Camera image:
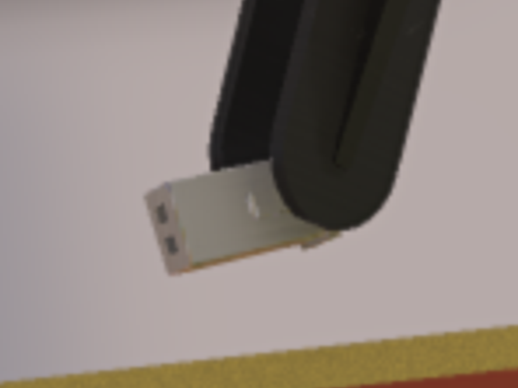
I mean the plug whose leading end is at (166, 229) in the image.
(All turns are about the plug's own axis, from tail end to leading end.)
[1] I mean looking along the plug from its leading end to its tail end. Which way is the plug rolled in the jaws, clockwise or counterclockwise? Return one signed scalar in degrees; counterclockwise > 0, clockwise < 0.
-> 17.6
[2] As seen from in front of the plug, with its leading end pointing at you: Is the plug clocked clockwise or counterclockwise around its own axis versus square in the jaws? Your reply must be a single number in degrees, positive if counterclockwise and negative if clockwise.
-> 17.6
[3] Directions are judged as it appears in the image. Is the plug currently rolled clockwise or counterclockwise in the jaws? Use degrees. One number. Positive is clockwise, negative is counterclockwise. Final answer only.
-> -17.6
